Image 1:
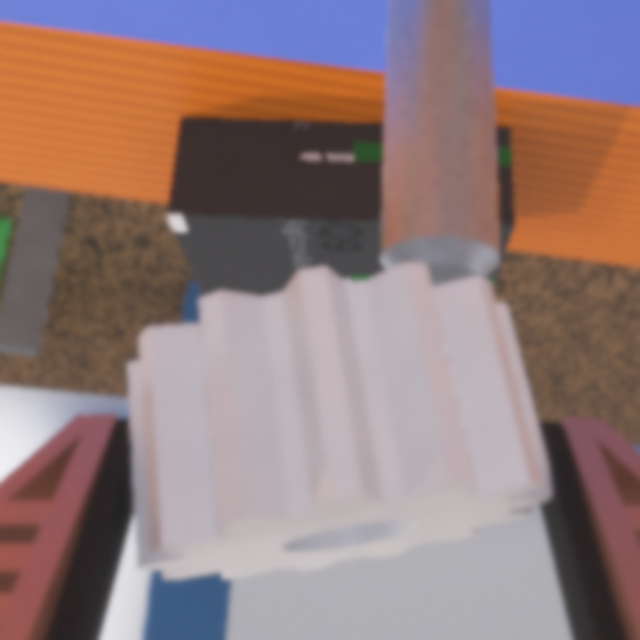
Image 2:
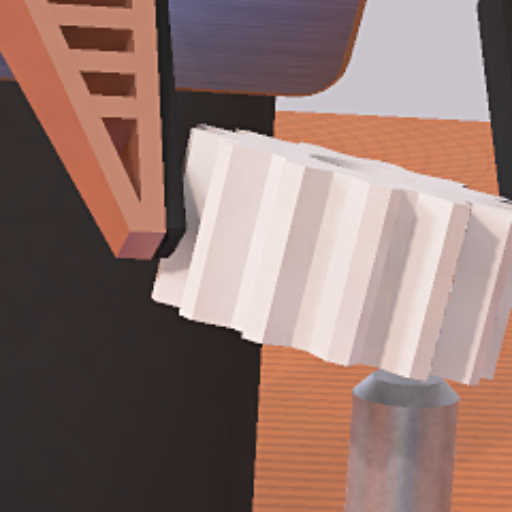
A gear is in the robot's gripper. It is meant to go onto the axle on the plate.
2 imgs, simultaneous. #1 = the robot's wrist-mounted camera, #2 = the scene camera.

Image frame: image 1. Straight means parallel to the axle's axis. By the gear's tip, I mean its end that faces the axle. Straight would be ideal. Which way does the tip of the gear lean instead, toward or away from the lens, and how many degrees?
Away from the lens, 2°

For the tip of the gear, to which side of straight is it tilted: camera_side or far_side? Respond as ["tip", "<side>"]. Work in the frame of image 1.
["tip", "far_side"]

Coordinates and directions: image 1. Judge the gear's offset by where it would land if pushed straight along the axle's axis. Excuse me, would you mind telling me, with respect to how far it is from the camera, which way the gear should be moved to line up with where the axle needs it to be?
Nearer the camera

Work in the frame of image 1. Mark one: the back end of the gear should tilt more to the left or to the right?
left

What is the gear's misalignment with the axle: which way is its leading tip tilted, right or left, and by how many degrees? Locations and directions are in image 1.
Left, 12 degrees

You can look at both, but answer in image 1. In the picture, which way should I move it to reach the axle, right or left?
right
